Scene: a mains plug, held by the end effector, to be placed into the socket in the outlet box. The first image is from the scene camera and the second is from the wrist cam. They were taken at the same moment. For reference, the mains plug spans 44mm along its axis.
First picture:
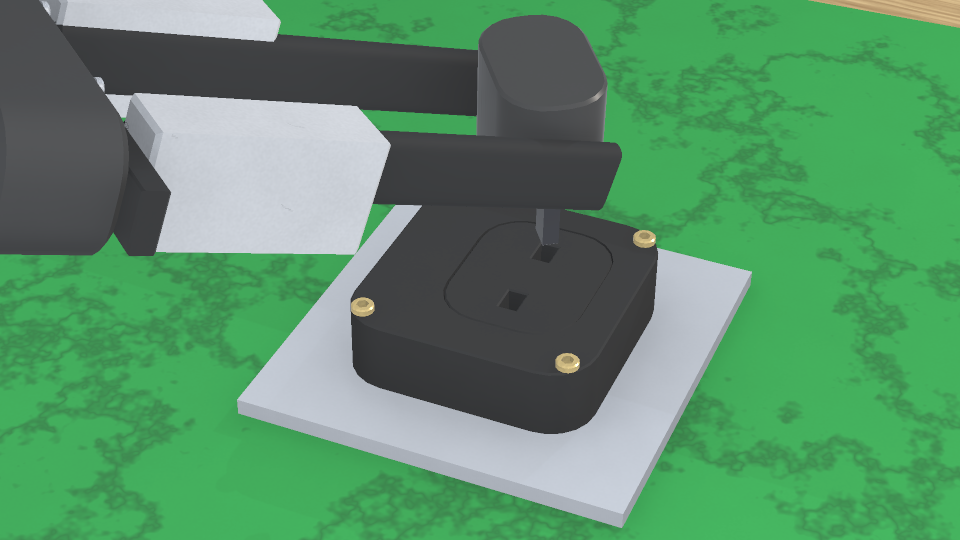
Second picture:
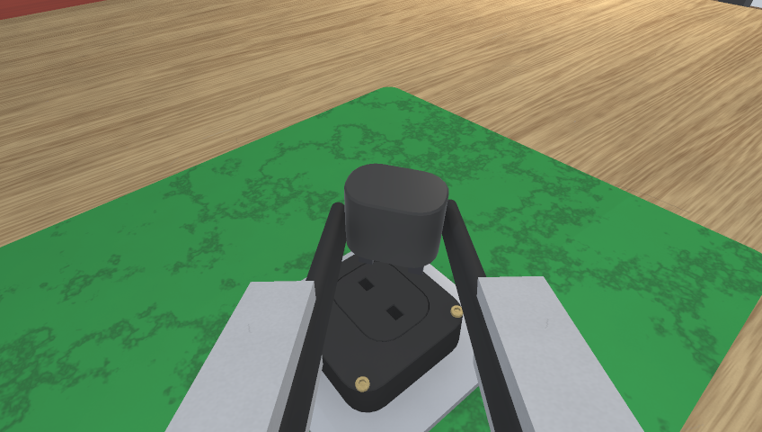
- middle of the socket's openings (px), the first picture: (529, 275)
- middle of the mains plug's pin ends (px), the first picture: (535, 209)
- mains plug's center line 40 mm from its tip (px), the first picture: (541, 74)
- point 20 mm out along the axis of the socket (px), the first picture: (531, 211)
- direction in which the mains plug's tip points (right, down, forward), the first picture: [-0.02, 0.76, 0.65]
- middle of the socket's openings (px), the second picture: (379, 297)
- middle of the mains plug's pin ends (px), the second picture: (390, 265)
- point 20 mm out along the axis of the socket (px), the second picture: (378, 269)
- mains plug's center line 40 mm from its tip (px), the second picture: (396, 195)
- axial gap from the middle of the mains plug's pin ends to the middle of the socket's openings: 25 mm
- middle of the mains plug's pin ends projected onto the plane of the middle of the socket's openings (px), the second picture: (392, 301)
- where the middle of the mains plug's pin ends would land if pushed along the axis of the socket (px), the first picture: (532, 290)
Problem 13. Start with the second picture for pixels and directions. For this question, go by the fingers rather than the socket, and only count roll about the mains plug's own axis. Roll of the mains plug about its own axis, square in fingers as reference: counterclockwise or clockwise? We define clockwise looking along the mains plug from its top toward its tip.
clockwise
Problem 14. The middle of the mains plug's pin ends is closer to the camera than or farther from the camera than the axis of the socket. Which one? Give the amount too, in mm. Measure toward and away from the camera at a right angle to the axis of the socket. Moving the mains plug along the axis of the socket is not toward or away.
closer, 2 mm
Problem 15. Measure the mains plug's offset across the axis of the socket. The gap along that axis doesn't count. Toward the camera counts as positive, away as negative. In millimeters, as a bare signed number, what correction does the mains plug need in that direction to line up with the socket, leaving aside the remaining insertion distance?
-2
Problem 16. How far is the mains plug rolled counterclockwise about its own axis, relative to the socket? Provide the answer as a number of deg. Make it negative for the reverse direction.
37
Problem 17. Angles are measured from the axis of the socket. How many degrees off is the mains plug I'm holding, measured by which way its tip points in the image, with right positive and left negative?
-4°
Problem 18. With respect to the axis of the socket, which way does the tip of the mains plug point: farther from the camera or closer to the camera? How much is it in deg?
farther, 1°
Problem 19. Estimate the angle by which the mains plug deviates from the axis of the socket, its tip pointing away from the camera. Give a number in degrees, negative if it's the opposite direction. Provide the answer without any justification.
1
